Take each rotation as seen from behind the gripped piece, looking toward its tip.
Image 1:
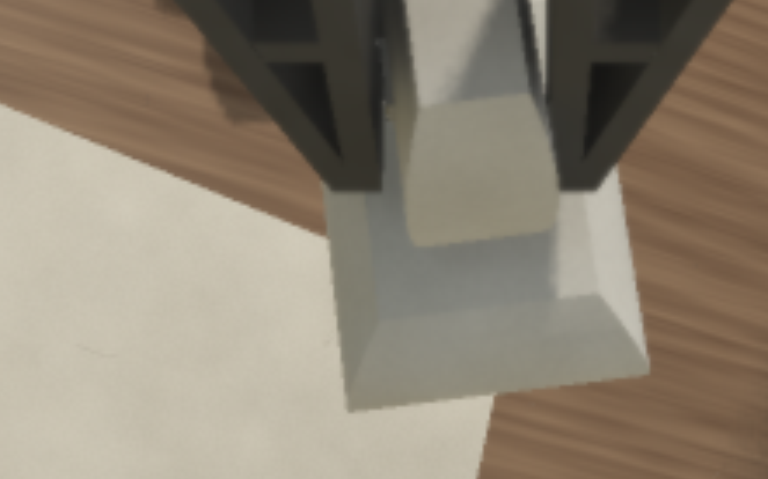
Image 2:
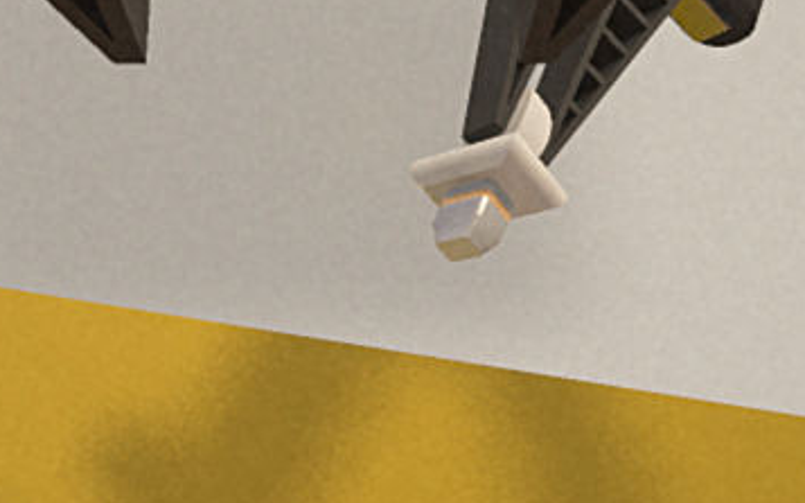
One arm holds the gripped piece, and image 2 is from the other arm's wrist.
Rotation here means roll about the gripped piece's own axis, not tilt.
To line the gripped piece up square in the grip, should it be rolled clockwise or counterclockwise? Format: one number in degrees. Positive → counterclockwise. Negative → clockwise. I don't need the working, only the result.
-8

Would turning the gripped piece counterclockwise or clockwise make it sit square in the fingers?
clockwise
